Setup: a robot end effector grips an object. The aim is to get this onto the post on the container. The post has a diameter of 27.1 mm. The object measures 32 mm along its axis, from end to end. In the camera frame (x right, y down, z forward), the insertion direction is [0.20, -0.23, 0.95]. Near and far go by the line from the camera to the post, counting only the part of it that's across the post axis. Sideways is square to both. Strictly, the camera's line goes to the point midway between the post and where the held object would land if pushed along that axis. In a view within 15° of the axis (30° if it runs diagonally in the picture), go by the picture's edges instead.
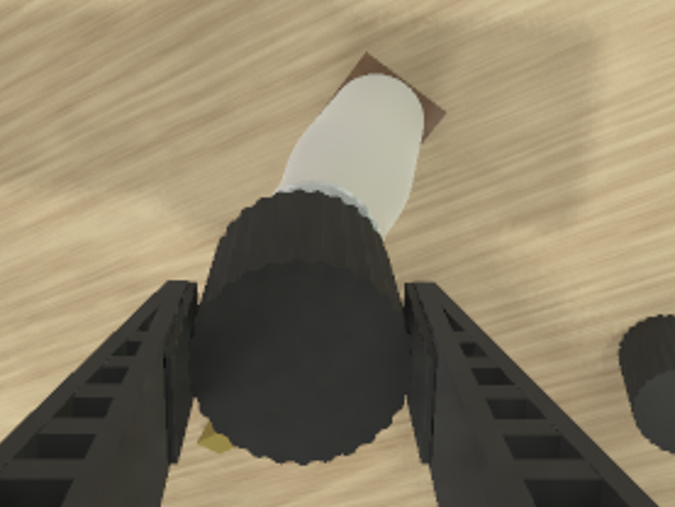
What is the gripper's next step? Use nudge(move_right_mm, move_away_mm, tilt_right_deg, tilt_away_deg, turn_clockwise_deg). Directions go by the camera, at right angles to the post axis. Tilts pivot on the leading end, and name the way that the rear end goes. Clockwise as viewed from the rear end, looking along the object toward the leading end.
nudge(0.0, 0.3, -11, 5, 0)

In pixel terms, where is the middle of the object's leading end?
(301, 273)

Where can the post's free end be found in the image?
(316, 243)

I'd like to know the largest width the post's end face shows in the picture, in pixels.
124 px

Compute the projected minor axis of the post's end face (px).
113 px

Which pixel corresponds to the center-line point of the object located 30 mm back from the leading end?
(300, 360)

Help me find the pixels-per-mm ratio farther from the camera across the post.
4.4

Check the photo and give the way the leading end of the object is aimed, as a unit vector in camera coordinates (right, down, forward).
[-0.01, -0.23, 0.97]

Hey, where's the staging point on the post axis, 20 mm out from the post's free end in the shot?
(295, 285)

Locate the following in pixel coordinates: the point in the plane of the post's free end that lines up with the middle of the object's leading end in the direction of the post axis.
(316, 242)

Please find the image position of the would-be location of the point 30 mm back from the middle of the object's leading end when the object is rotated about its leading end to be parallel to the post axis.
(259, 359)

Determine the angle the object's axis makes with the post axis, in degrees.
12°
